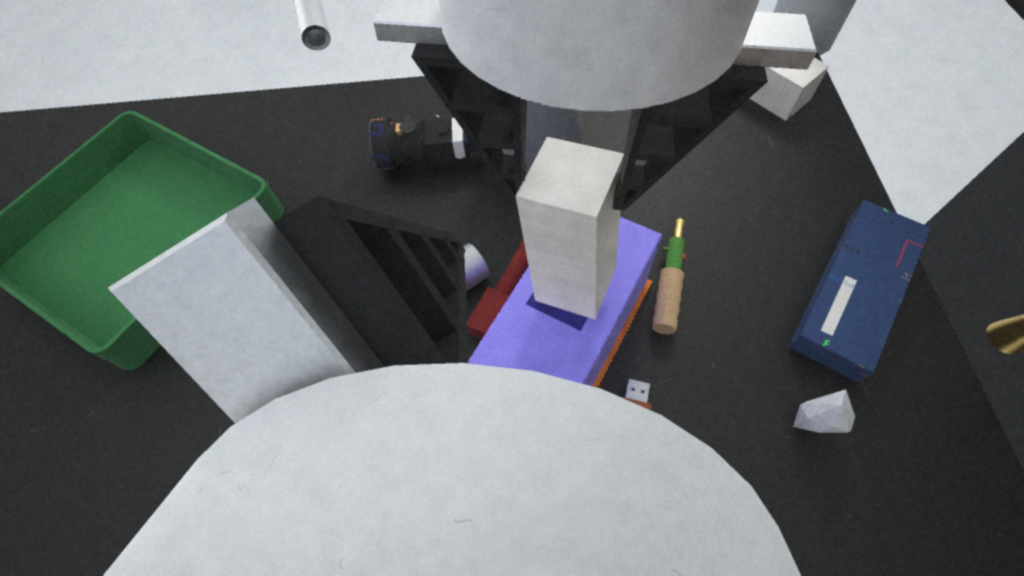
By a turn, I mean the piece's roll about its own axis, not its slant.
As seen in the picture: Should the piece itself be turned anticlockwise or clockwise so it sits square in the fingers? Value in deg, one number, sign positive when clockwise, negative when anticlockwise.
-16.5
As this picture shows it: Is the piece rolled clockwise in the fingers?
Yes
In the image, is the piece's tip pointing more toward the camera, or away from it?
Away
